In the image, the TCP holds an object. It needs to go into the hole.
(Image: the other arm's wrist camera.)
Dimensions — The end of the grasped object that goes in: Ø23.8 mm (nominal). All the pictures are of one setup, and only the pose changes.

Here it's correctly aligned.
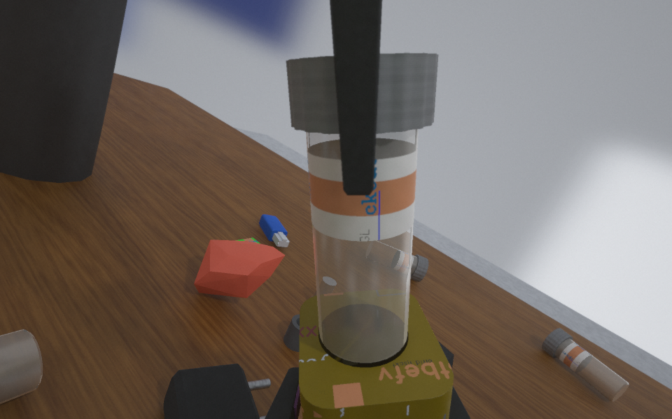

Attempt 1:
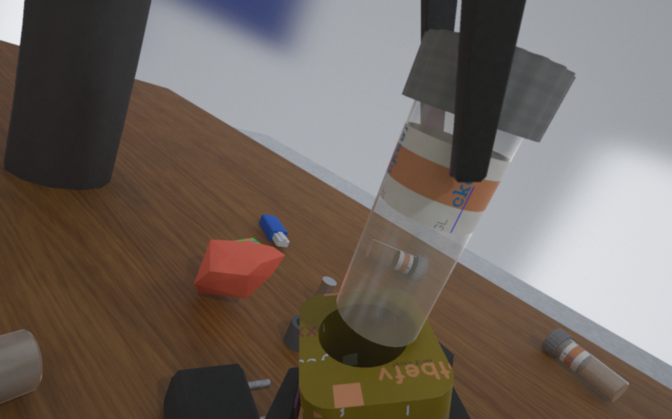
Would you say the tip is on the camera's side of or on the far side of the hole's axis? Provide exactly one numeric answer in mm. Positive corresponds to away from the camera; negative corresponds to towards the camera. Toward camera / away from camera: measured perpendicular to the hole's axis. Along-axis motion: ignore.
3

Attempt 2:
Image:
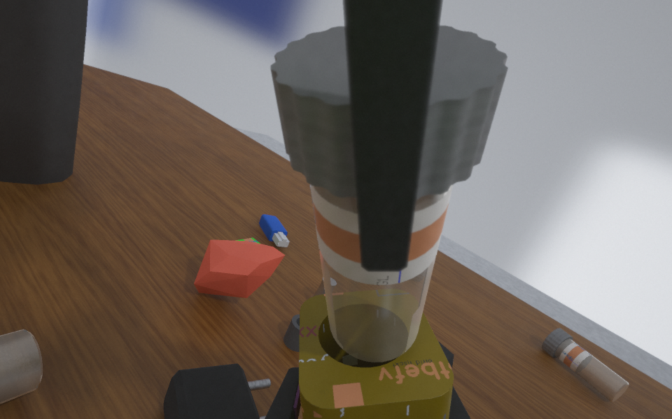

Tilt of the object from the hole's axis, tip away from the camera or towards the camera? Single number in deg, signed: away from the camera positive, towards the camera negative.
22

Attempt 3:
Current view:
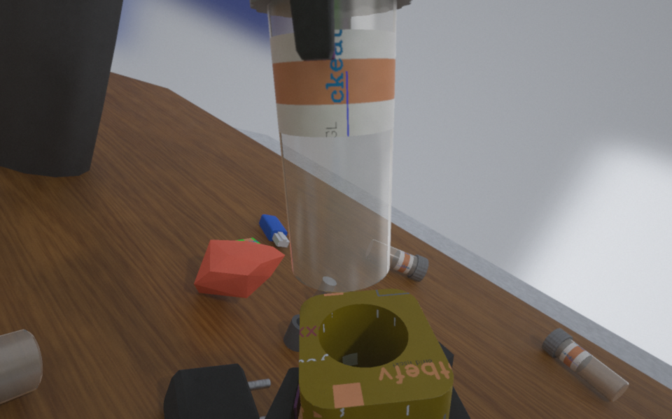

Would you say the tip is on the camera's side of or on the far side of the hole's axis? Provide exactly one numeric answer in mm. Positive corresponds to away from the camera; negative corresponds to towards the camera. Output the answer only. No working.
-2

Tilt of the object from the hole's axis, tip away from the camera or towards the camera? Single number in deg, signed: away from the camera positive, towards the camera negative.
0

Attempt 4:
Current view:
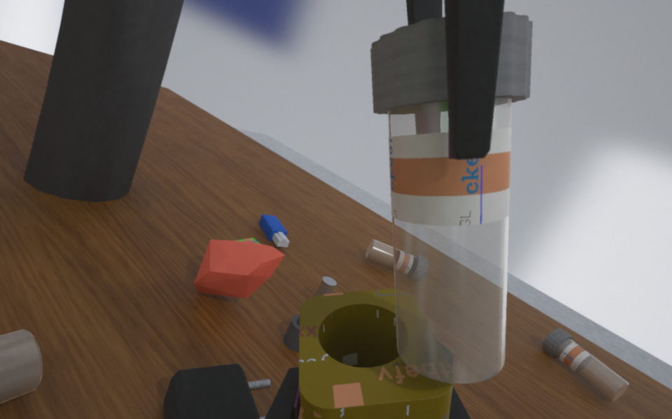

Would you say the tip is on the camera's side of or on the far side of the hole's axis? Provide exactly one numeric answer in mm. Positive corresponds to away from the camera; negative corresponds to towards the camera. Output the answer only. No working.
-8

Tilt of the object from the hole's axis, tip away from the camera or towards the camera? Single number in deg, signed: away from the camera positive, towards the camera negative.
-10

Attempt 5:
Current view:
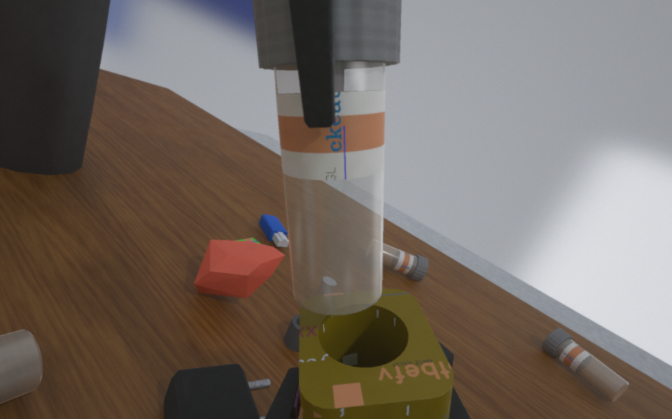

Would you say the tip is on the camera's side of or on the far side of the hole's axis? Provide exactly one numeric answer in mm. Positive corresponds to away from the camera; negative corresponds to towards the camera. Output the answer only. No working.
3

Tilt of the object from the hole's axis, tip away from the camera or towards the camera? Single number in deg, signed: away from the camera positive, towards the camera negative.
-2

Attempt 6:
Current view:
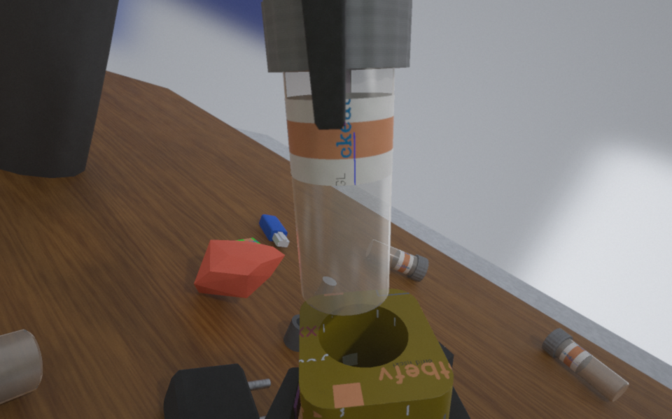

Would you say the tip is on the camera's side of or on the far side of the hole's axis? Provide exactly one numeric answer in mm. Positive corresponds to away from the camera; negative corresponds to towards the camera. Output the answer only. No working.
4

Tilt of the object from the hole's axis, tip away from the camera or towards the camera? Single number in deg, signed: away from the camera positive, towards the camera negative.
0

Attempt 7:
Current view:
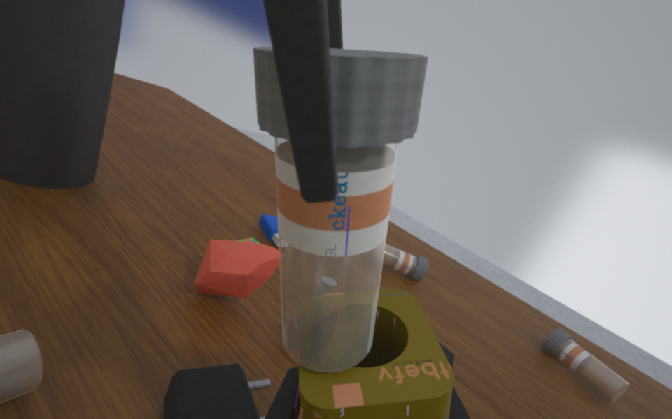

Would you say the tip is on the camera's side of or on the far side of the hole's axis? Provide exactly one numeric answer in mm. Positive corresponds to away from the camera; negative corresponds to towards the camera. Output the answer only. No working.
-3

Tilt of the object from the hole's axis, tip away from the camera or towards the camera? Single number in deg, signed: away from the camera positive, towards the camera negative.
5
